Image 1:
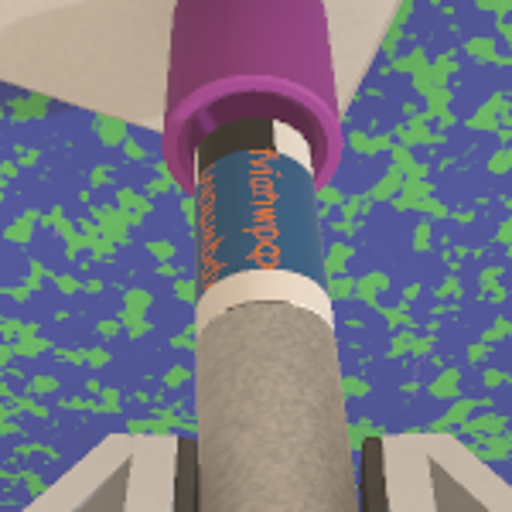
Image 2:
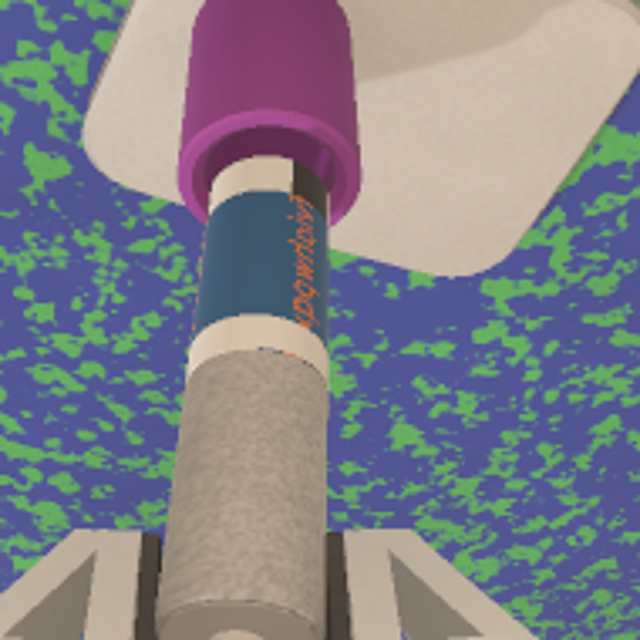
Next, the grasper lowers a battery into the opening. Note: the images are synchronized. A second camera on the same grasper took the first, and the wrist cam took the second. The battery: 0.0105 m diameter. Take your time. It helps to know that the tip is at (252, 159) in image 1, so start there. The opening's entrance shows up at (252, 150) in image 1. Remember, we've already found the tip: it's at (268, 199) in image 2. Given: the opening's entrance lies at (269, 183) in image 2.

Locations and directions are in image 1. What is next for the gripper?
Swing the battery's tail end 2.3° toward the camera, pivoting on its tip. Then slide it straight in.
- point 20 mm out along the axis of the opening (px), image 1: (256, 300)
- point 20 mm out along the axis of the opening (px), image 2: (265, 354)
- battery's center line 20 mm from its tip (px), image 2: (257, 367)
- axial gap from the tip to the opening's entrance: 1.8 mm
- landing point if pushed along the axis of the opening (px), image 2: (269, 185)
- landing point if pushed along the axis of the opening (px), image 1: (252, 147)
